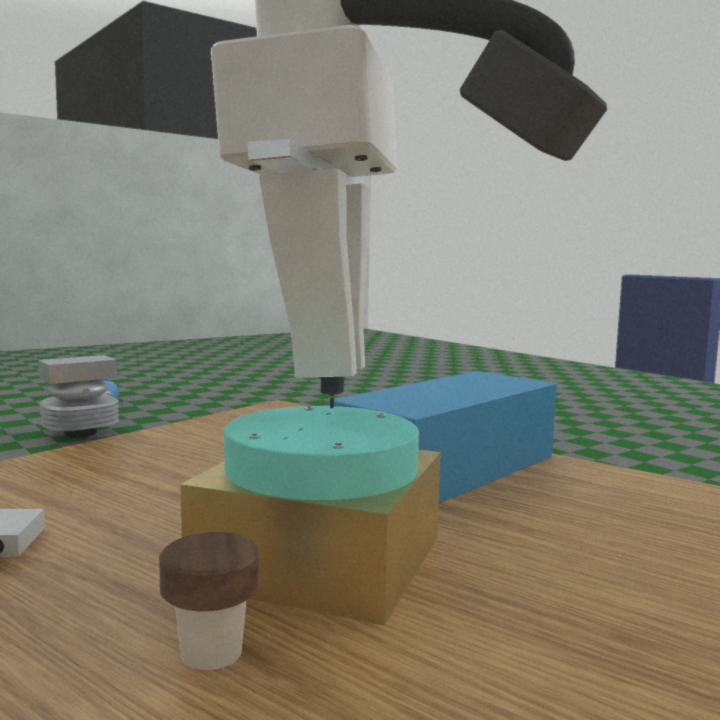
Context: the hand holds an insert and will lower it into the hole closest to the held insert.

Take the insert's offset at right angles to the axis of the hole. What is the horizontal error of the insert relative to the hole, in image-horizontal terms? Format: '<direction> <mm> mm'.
right 1.6 mm
